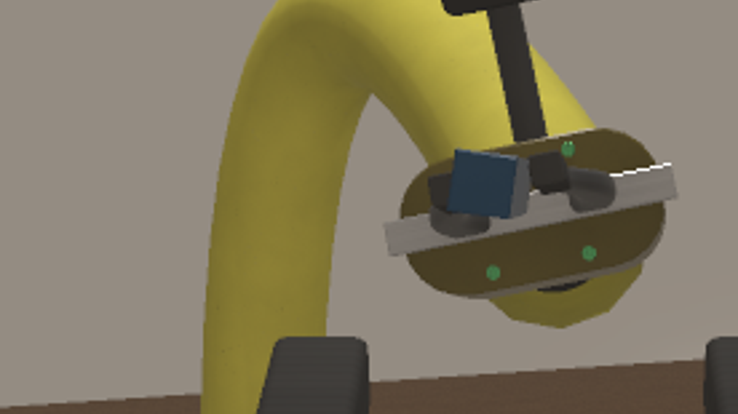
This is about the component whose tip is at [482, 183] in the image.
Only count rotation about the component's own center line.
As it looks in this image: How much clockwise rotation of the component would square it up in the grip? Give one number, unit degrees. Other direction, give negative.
-19.7

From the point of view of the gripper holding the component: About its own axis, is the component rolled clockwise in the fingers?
No

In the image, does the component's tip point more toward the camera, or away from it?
Toward

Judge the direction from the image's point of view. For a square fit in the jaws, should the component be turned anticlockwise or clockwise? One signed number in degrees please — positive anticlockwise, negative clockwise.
19.7
